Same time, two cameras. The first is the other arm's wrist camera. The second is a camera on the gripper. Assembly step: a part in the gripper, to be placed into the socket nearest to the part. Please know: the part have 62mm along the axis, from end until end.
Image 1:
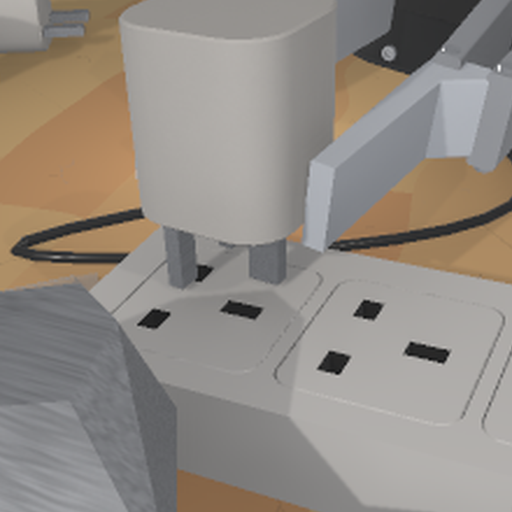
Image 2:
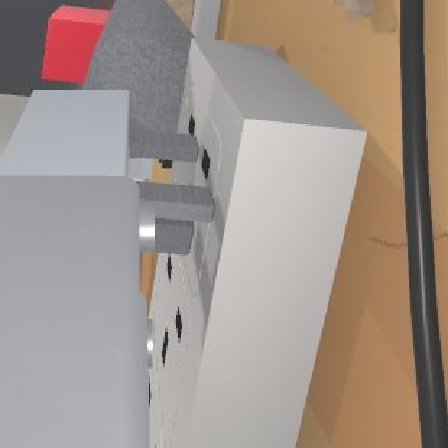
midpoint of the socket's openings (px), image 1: x=213, y=303
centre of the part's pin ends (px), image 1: x=241, y=271
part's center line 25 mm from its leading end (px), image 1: x=237, y=175
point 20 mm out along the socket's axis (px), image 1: x=207, y=226
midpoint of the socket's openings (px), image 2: x=192, y=177
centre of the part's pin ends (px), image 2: x=196, y=209
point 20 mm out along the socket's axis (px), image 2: x=116, y=170
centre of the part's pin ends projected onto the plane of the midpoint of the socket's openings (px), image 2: x=201, y=209
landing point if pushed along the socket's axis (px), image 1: x=241, y=275
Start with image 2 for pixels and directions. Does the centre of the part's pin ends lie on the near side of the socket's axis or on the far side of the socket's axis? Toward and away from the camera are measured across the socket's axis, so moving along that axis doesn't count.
near side
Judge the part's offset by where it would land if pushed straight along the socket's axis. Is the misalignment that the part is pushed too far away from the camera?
No
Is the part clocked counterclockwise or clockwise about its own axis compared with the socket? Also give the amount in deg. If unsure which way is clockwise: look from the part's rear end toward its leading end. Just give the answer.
6° clockwise
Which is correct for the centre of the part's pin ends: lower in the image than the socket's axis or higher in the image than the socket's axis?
lower
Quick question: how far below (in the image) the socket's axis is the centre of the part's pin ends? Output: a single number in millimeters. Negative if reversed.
7.4
